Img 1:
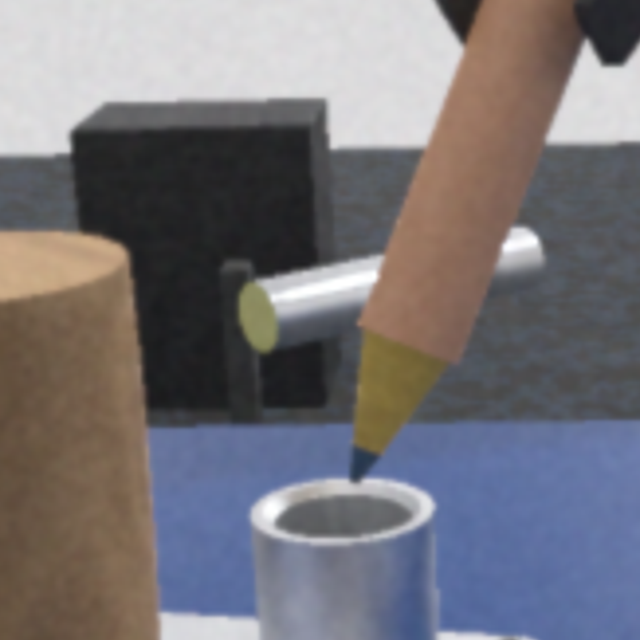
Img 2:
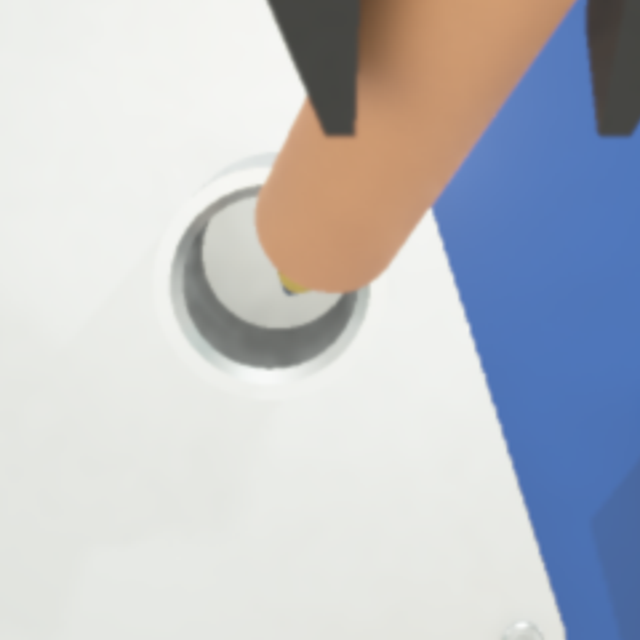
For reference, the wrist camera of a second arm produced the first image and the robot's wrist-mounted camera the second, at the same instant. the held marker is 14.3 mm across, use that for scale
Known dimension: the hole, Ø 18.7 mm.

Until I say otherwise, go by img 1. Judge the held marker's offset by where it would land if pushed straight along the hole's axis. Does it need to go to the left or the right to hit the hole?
left

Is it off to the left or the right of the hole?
right

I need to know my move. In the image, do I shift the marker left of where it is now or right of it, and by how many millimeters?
Left of it, 1.7 mm

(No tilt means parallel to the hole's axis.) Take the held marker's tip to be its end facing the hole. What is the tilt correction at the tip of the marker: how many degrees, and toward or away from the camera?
15° away from the camera

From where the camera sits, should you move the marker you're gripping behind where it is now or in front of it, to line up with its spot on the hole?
Behind

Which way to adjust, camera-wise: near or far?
Far.

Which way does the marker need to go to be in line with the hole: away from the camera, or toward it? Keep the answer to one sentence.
It needs to go away from the camera.

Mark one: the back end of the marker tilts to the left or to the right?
right

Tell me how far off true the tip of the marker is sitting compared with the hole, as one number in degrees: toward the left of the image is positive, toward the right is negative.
24°
